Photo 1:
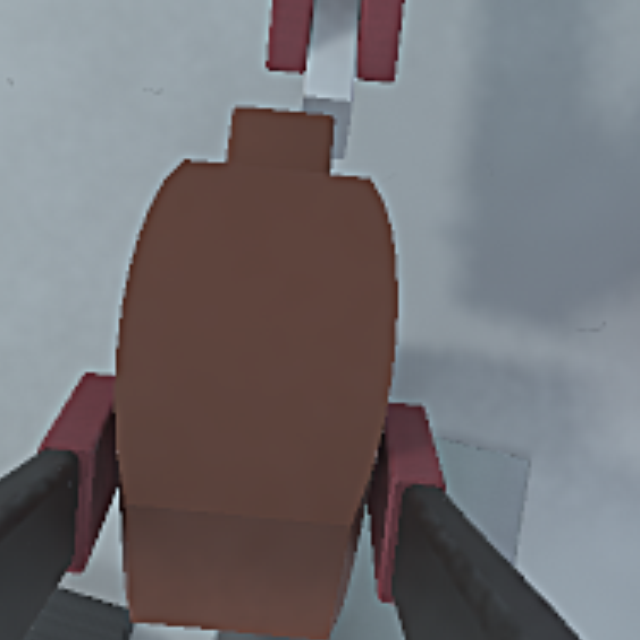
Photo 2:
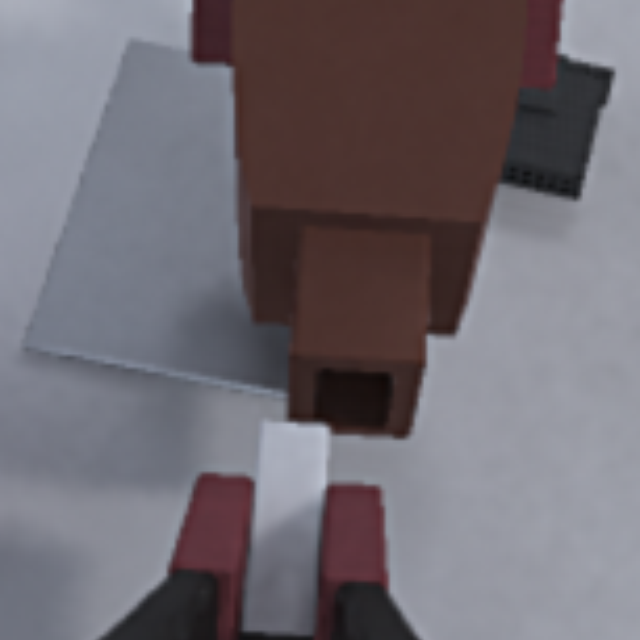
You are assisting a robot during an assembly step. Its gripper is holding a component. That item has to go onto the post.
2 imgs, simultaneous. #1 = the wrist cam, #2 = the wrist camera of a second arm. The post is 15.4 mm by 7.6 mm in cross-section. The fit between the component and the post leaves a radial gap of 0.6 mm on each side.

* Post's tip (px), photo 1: (324,129)
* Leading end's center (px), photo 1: (279,162)
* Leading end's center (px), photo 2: (352,399)
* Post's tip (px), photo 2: (292,458)
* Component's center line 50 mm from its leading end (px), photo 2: (374,33)
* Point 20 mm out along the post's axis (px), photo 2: (305,310)
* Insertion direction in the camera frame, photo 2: [-0.05, 0.84, -0.54]
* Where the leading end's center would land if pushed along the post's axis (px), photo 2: (349,459)
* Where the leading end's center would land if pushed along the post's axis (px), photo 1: (284,122)
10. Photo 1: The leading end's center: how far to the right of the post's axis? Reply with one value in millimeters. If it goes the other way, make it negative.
-6.3
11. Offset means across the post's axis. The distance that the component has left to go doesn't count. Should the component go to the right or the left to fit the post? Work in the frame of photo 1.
It should go to the right.
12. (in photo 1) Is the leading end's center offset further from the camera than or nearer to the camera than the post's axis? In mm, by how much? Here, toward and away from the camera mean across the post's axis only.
Nearer, 0.7 mm
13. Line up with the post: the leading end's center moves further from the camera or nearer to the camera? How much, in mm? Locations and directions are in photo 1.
Further, 0.7 mm
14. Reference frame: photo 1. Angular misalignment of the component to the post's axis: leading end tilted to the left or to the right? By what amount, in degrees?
Left, 0.3 deg
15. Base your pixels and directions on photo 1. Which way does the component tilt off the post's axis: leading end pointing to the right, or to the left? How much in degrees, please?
Left, 0.3 deg
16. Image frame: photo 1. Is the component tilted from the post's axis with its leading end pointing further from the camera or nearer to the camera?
Further
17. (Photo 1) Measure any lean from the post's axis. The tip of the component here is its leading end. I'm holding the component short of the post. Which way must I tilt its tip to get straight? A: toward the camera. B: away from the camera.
A
